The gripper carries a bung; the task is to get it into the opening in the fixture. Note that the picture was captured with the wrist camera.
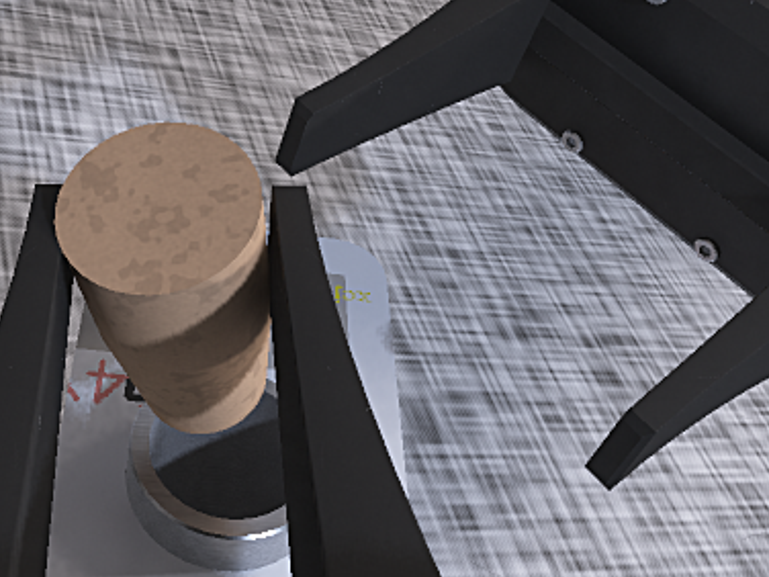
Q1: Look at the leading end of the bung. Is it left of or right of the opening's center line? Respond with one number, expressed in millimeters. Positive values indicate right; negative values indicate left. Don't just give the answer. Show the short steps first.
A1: Tip at (204, 373), opening at (229, 446)
Gap along the axis ≈ 13.7 mm
Pushed straight in, it lands at (196, 431)
Its miss has a component of 35.2 px left
Scale that way ≈ 6.38 px/mm
Offset = 35.2 / 6.38 = 5.5 mm
Answer: -5.5

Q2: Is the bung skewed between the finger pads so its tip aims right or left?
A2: Right

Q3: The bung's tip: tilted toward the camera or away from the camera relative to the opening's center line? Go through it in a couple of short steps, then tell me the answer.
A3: Tip at (204, 373)
30 mm back along its center line: (174, 264)
If it were straight, that would be at (223, 228)
The difference has a component of 36.1 px toward the camera
At about 5.21 px/mm, that's 36.1 / 5.21 = 6.9 mm
Its tail end leans asin(6.9 / 30) = 13° that way, so its tip points away from the camera
Answer: Away

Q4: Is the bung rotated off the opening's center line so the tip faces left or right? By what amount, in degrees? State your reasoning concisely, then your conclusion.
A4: Tip at (204, 373)
30 mm back along its center line: (174, 264)
If it were straight, that would be at (223, 228)
The difference has a component of 42.1 px left
At about 7.38 px/mm, that's 42.1 / 7.38 = 5.7 mm
Its tail end leans asin(5.7 / 30) = 11° that way, so its tip points right
Answer: Right, 11 degrees

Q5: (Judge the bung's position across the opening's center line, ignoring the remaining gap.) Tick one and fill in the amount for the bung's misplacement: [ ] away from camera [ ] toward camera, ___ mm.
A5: Away from camera, 1.7 mm

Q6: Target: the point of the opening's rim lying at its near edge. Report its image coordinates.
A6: (220, 518)

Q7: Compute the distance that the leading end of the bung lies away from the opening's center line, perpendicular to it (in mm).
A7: 5.8 mm
